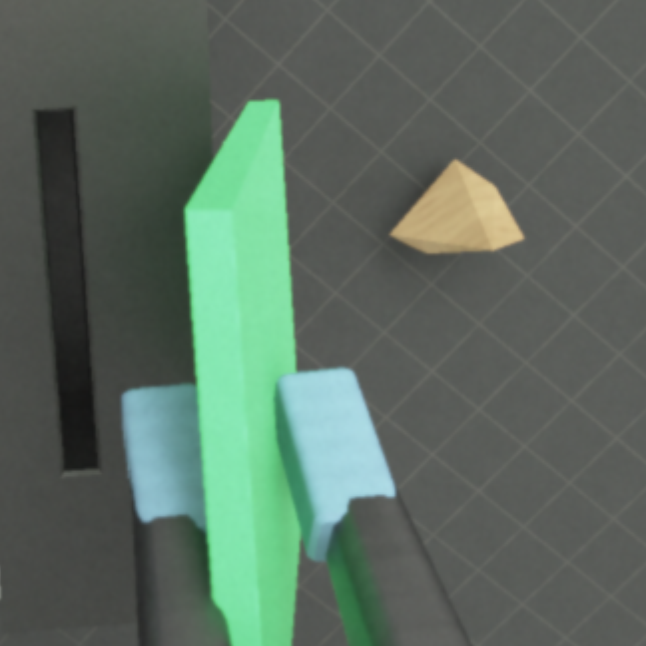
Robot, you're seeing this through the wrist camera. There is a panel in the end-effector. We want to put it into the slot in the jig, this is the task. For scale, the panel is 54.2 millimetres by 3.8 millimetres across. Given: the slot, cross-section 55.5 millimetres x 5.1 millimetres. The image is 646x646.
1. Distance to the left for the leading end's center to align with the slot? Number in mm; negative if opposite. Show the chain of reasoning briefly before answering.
Leading end at [276, 299], slot at [68, 299]
Gap along the axis ≈ 6.1 mm
Pushed straight in, it lands at [265, 278]
Its miss has a component of 194.6 px to the right
Scale that way ≈ 7.05 px/mm
Offset = 194.6 / 7.05 = 27.6 mm
Final answer: 27.6
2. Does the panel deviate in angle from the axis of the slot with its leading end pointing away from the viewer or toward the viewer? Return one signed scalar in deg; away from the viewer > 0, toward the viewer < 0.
11
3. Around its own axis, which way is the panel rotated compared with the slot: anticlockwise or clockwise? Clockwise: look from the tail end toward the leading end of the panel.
anticlockwise
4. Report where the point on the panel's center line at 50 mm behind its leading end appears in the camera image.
[232, 525]
